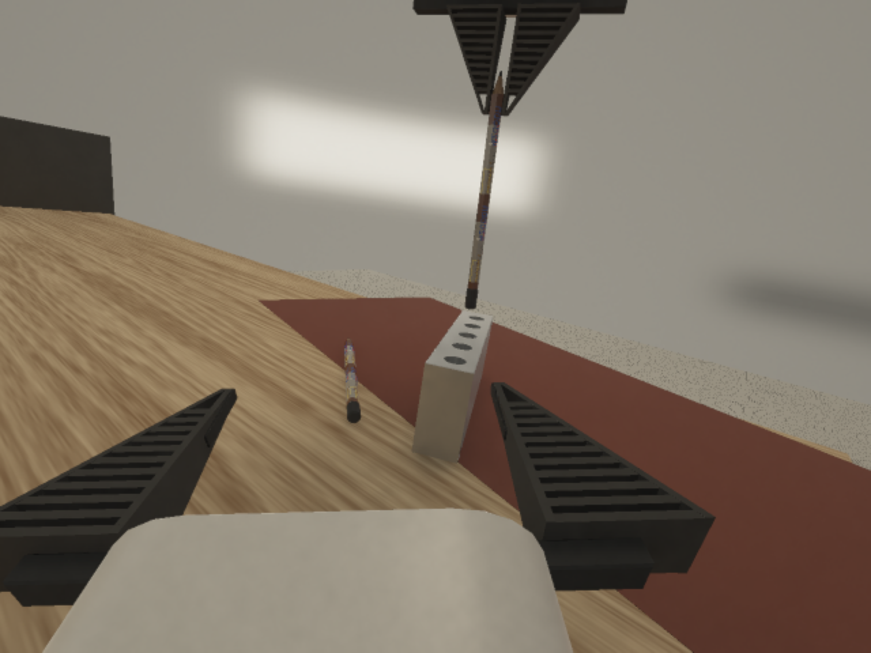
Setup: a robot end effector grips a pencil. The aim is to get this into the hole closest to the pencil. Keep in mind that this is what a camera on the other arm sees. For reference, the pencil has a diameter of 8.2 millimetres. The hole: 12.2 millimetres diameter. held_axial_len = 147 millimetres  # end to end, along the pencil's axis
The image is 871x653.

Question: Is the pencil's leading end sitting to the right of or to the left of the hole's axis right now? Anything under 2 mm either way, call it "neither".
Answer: Left

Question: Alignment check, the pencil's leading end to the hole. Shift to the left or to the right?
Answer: Right

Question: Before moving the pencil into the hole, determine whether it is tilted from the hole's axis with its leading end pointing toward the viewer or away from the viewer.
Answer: Away

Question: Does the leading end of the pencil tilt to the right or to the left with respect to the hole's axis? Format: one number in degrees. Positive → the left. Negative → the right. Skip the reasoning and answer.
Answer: -2.4

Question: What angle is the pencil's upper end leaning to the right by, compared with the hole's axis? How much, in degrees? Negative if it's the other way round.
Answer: -2.4

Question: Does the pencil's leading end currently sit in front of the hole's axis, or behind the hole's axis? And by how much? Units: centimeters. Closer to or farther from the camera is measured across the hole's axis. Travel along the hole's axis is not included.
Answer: Unclear from this view: probably between 0.3 cm in front and 1.4 cm behind. I'd look again from closer, or from another side.
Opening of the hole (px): [472, 326]
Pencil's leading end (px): [470, 308]
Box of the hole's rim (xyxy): [464, 323, 481, 328]
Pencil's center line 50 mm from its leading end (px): [479, 236]
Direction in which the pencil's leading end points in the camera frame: [-0.09, 0.94, 0.32]
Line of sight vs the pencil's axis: 74.9°

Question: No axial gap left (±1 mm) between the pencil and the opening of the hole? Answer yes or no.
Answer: No
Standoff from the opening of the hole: 1.2 cm
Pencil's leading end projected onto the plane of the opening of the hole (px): [467, 324]
